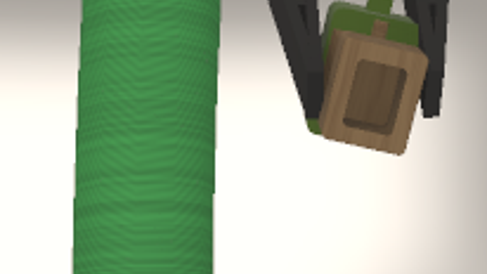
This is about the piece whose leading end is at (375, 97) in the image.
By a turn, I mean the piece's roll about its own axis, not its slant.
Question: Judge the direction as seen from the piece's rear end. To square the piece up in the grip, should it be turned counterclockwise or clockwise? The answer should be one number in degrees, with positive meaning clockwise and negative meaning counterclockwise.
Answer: 14
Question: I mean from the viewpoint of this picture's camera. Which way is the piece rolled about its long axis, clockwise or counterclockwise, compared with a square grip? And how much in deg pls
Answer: Clockwise, 14°
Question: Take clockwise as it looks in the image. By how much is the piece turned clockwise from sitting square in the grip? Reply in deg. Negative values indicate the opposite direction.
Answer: 14
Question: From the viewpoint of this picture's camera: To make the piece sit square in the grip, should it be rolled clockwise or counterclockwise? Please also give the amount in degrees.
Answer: Counterclockwise, 14°
